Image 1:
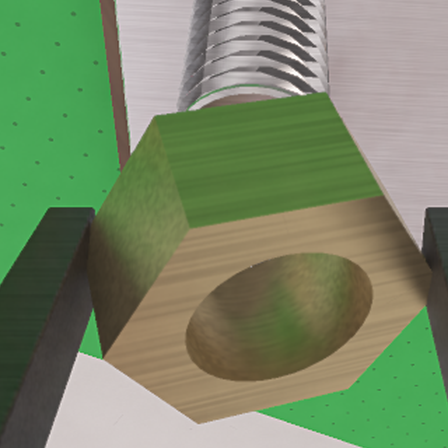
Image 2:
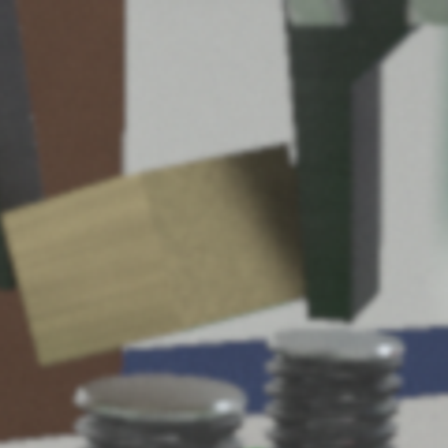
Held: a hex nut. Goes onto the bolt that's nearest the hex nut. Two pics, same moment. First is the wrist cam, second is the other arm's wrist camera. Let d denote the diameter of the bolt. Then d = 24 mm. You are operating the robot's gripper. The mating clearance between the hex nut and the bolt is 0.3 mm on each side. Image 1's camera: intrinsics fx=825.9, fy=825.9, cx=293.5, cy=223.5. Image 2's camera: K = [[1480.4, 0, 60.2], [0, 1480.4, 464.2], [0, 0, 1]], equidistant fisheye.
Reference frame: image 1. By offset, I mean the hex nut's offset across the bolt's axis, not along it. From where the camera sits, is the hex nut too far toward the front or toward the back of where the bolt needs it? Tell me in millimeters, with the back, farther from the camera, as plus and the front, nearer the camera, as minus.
+3.7 mm
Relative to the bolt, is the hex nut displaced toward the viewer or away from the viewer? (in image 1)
Away from the viewer
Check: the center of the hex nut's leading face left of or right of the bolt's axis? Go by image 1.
left
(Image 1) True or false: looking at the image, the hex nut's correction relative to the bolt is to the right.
True
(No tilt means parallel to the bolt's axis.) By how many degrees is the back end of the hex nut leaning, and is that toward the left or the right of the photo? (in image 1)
17°, toward the right.
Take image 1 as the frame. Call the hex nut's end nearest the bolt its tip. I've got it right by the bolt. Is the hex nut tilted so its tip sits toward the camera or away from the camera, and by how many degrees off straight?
Tip away from the camera, 2°
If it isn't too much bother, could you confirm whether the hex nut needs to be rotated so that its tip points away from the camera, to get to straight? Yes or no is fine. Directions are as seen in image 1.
No
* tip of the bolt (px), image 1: (252, 153)
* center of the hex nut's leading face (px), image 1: (239, 211)
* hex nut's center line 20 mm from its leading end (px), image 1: (280, 319)
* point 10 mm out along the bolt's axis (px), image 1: (249, 201)
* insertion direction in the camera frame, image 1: [0.00, -0.72, 0.69]
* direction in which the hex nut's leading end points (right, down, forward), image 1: [-0.30, -0.68, 0.66]
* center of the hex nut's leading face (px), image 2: (185, 327)
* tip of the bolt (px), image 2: (161, 390)
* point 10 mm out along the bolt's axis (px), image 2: (163, 318)
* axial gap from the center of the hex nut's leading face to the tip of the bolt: 8.4 mm
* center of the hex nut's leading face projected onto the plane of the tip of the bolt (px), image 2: (184, 387)
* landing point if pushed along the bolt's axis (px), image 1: (242, 171)
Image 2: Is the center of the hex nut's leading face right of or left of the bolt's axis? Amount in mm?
right, 3.1 mm
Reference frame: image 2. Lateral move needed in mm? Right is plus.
-3.1 mm
